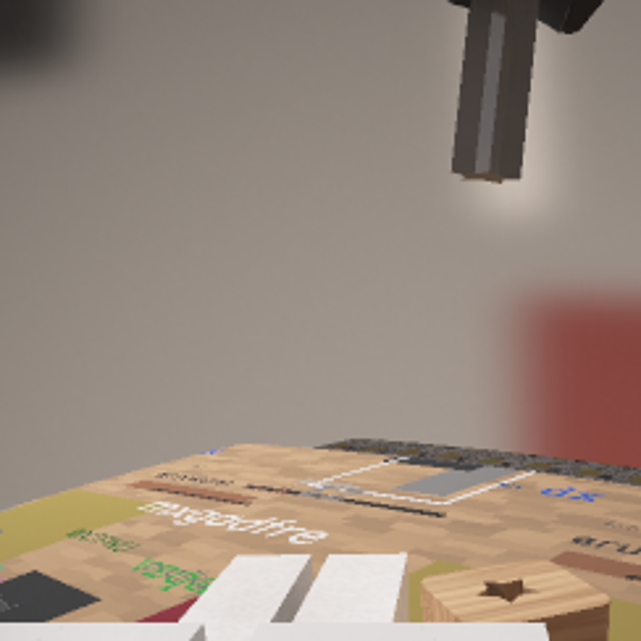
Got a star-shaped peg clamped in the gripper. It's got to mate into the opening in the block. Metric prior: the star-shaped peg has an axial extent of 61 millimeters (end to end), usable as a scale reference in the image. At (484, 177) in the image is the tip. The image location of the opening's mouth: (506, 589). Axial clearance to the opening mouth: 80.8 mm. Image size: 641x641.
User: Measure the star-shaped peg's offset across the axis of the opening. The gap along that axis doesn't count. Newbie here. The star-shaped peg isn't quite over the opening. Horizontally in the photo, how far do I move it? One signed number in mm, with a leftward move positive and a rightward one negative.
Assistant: -2 mm

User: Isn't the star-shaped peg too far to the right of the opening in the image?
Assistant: No

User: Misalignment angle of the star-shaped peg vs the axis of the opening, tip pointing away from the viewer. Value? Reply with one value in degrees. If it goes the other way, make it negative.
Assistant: 1

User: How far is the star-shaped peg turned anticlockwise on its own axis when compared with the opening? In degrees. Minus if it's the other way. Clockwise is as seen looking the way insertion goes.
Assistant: 0

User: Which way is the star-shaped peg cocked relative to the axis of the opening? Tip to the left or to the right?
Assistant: left

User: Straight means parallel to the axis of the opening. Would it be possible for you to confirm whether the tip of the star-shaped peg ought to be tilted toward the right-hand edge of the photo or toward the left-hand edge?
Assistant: It ought to be tilted toward the right-hand edge.

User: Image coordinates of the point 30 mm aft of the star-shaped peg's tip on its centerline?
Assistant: (500, 30)

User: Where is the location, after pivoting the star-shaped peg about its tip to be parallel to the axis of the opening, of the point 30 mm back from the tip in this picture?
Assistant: (479, 31)

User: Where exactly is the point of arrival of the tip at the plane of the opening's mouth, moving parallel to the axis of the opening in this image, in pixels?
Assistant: (494, 592)
